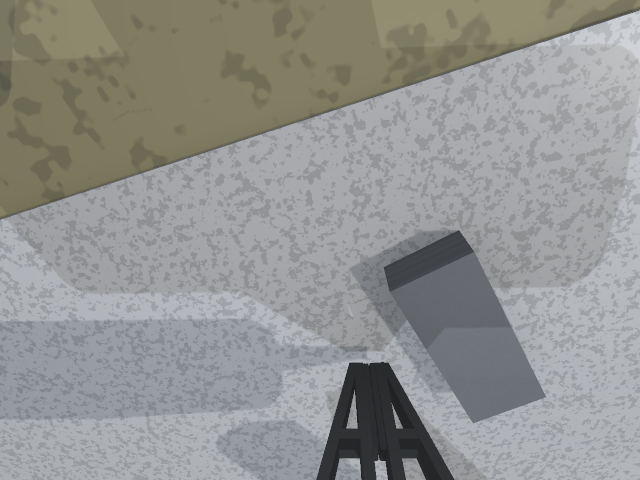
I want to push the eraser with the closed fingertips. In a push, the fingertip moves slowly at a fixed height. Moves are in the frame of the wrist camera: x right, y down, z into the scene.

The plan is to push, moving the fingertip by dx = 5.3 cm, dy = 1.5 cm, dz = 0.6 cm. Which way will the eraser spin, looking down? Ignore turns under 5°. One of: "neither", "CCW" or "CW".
CCW
